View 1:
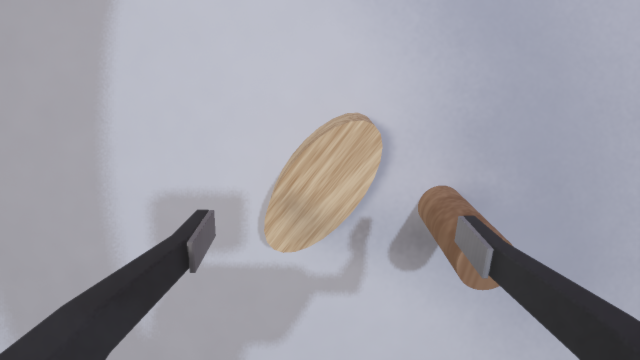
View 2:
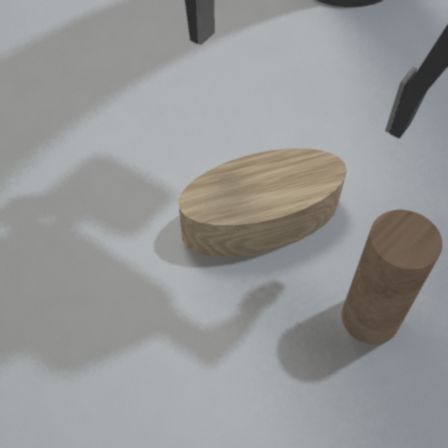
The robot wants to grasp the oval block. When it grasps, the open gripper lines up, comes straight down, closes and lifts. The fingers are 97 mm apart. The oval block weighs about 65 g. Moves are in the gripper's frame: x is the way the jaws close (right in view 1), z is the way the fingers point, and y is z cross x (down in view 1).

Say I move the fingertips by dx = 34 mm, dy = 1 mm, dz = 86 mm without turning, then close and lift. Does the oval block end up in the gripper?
No.

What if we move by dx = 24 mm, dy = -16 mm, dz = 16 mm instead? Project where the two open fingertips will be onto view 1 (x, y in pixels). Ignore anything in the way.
(280, 175) and (504, 181)
